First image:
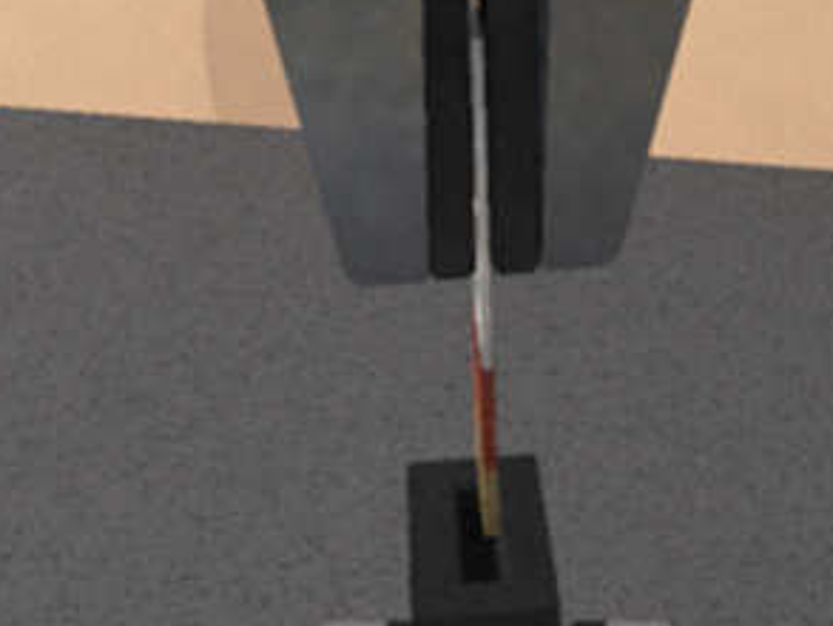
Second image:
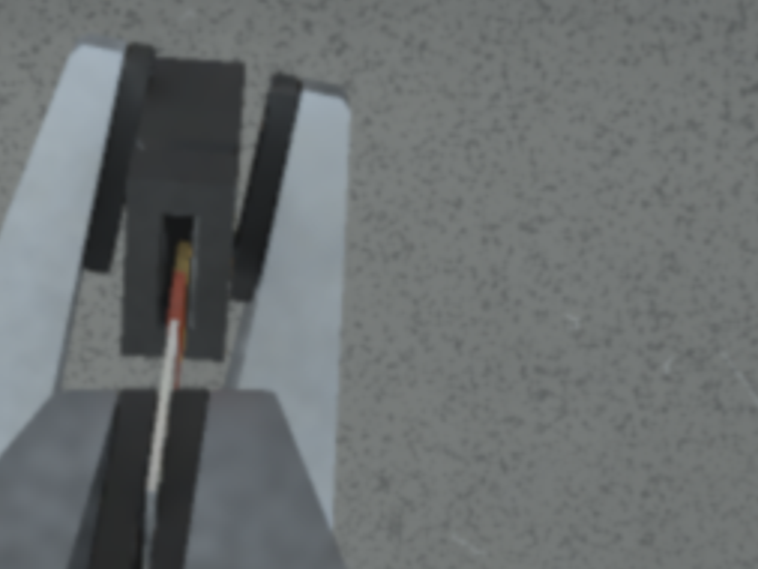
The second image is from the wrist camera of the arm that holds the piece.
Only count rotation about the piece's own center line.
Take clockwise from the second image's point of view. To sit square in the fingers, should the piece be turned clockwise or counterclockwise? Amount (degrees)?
4° counterclockwise
